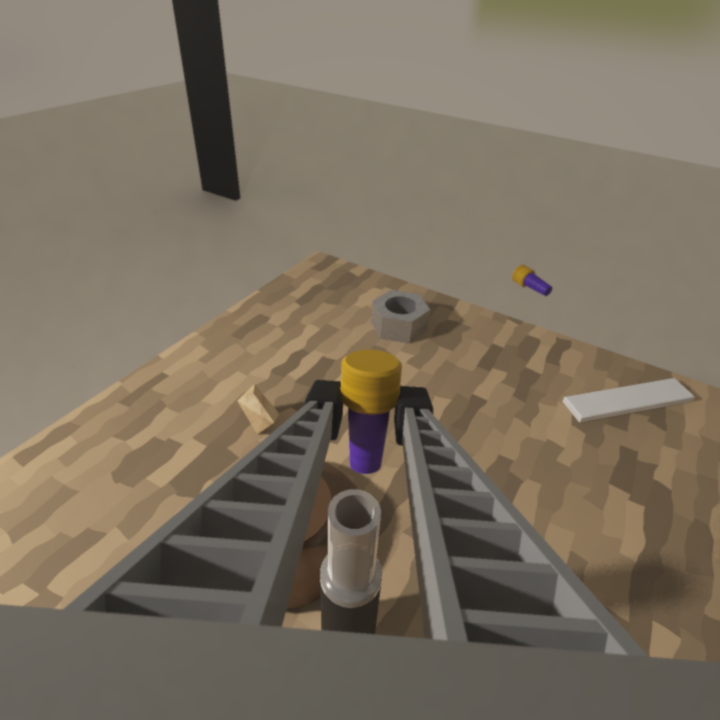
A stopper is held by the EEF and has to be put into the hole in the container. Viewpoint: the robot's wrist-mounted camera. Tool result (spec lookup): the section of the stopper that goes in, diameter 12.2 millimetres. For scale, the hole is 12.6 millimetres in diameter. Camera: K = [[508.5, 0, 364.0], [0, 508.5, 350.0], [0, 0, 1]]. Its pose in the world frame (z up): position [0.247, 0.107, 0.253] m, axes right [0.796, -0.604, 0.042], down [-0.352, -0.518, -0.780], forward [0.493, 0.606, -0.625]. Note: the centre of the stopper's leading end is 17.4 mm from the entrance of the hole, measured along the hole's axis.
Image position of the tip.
(365, 464)

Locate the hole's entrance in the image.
(354, 511)

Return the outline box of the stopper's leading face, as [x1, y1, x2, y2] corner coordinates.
[349, 454, 381, 474]

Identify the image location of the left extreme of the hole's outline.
(334, 510)

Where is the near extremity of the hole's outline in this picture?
(353, 529)

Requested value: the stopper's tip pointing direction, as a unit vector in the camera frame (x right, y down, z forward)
[-0.05, 0.91, 0.40]

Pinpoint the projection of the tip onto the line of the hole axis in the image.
(356, 477)

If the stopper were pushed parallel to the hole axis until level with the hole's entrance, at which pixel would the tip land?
(363, 498)

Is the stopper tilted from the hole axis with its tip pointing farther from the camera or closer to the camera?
closer

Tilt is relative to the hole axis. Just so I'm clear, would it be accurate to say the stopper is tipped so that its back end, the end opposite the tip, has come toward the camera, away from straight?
No

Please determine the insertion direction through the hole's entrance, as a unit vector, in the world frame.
[0.00, 0.00, -1.00]

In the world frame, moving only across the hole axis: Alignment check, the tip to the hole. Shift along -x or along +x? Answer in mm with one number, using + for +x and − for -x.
-5.4

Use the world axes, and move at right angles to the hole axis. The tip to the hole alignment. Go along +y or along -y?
-y

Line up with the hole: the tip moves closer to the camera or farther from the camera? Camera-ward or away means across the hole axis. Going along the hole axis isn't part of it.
closer

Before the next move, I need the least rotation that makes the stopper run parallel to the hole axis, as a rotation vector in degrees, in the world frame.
[11, -9, 0]

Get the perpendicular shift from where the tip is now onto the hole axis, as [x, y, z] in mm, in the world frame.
[-5.4, -2.4, 0.0]
